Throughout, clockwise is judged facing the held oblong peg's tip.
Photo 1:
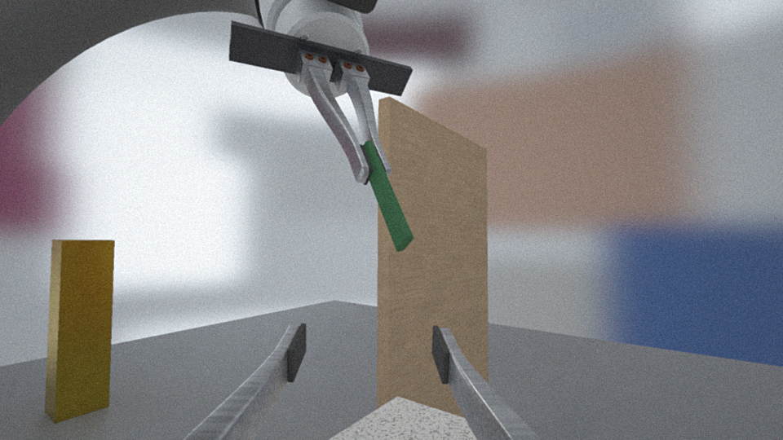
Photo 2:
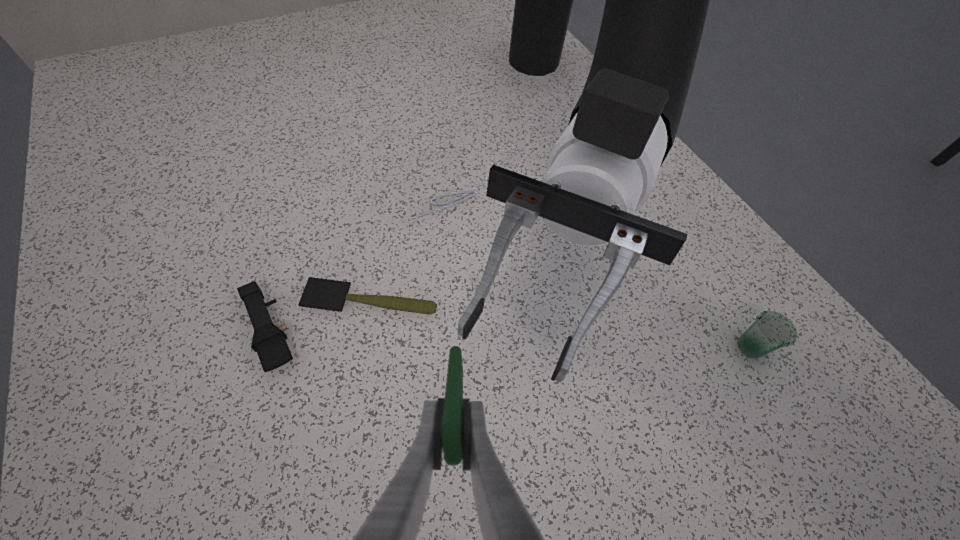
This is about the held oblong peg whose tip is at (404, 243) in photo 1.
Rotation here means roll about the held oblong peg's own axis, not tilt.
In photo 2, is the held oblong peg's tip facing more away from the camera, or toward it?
away

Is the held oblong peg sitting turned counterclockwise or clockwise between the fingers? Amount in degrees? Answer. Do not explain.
7° clockwise

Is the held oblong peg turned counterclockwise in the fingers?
no
